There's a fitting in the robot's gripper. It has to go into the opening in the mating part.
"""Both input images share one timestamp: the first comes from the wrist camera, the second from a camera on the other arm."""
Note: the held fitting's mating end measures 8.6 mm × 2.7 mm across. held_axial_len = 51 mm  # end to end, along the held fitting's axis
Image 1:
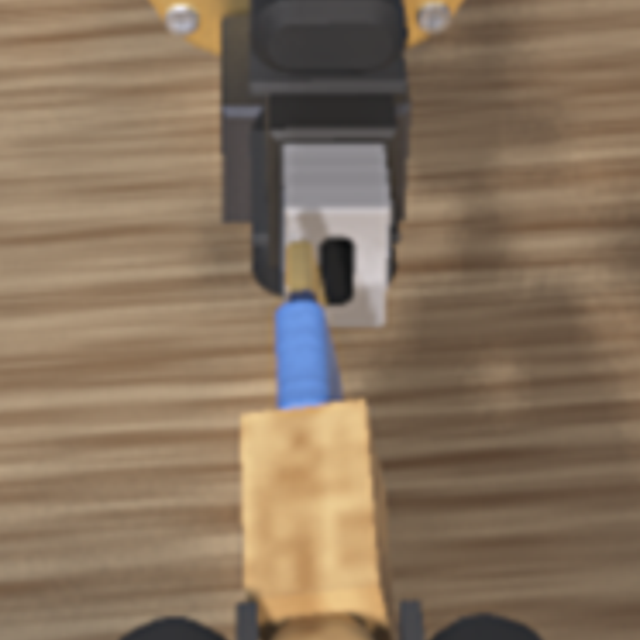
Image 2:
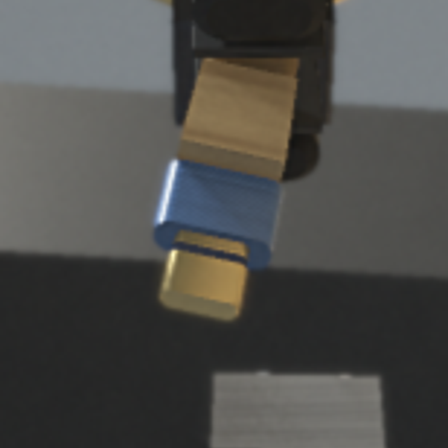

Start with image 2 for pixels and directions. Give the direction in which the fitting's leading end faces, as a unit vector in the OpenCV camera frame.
[-0.13, 0.56, -0.82]
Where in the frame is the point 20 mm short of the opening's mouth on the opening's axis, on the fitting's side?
[293, 273]
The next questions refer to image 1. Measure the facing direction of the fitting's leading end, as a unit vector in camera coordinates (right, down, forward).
[-0.01, -0.67, 0.74]
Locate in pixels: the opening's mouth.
[336, 271]
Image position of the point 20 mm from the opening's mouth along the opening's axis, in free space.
[346, 417]
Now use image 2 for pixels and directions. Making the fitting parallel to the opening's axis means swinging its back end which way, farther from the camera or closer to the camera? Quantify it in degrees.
0°
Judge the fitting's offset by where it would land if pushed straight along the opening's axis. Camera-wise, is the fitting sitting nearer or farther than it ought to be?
nearer
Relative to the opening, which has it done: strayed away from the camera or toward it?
toward
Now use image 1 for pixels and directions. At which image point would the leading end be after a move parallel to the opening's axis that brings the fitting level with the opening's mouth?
[300, 195]
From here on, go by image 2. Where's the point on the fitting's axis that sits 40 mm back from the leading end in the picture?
[245, 90]
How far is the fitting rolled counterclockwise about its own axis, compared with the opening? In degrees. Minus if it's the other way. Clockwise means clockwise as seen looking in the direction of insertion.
+10
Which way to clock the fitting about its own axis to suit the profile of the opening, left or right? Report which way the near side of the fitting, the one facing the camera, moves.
Left
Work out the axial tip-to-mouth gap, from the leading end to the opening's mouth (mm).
10.8 mm
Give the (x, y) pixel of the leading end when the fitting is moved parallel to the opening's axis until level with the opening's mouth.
[194, 380]
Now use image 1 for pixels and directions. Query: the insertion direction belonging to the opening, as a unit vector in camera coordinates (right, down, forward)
[0.00, -0.59, 0.81]
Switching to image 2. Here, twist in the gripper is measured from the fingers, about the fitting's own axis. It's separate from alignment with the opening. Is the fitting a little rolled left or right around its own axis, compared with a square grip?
Right
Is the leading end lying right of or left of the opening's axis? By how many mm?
Left, 10.3 mm
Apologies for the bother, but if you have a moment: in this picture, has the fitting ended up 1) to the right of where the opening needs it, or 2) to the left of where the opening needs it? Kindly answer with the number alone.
2
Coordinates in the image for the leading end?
[199, 305]
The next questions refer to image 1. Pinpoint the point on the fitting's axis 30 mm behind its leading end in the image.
[319, 546]
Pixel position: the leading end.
[304, 268]
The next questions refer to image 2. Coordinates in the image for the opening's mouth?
[295, 408]
